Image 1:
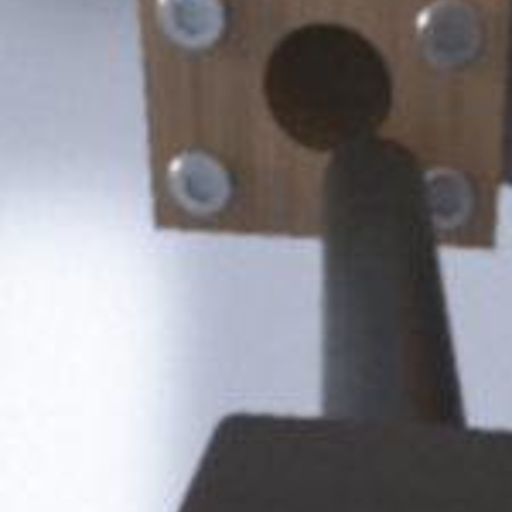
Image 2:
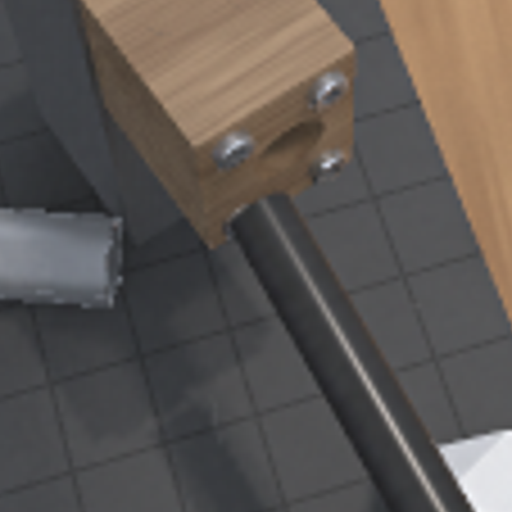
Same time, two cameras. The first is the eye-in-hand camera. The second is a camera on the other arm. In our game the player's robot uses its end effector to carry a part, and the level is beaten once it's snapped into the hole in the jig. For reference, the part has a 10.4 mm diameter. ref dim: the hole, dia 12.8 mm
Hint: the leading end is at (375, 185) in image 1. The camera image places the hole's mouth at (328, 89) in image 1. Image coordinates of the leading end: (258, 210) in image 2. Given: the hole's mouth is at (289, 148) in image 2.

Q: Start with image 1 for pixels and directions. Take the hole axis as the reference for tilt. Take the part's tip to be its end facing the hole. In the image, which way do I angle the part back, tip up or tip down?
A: Tip down
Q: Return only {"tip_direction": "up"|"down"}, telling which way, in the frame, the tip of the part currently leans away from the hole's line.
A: {"tip_direction": "up"}
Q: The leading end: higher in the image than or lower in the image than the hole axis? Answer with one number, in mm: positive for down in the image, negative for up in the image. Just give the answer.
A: 9
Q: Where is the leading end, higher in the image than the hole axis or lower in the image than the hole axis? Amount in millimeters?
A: 9 mm lower
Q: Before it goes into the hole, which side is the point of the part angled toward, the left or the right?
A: It's angled toward the left.
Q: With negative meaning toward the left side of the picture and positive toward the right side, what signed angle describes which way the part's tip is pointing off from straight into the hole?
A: -5.7°
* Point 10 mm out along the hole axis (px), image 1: (315, 110)
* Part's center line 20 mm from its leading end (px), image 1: (381, 269)
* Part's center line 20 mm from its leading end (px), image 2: (324, 325)
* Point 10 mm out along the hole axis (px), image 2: (328, 198)
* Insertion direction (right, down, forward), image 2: [-0.57, -0.71, 0.41]
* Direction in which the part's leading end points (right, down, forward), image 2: [-0.48, -0.81, 0.34]
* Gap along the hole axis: 4 mm
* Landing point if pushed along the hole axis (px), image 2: (244, 192)
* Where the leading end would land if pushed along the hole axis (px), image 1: (378, 176)
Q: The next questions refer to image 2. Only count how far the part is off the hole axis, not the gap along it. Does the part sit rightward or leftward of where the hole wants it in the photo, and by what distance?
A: Leftward, 9 mm
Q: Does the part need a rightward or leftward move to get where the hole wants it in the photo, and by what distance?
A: Rightward, 9 mm
